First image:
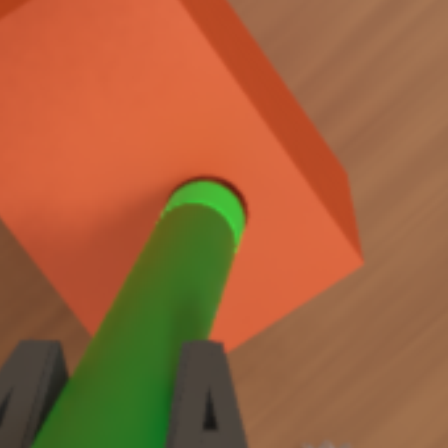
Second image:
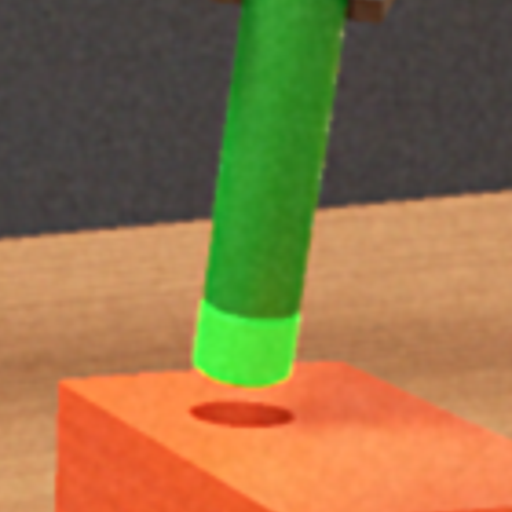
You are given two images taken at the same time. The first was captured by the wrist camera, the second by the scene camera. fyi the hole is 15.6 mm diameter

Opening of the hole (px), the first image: (206, 215)
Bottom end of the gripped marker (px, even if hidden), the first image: (204, 220)
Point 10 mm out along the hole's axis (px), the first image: (203, 243)
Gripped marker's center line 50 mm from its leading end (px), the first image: (142, 364)
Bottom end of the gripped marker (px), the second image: (241, 371)
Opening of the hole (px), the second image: (241, 414)
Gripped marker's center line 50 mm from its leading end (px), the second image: (288, 48)
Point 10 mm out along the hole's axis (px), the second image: (244, 349)
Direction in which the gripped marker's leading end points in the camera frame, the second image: [-0.05, 0.93, 0.37]
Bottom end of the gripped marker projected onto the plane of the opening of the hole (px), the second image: (239, 418)
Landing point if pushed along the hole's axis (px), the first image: (206, 200)
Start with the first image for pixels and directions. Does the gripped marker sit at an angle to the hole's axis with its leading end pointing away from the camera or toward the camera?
Away
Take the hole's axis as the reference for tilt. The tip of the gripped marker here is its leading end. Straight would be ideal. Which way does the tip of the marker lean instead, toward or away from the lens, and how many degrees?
Away from the lens, 8°
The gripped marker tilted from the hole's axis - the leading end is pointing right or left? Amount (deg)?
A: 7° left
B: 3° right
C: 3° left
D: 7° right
D
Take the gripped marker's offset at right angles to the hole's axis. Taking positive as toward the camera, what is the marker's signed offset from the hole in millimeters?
+3 mm
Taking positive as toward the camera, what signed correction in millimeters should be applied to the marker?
-3 mm
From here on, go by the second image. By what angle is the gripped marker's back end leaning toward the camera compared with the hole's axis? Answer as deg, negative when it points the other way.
+9
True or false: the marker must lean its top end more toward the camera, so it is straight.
False
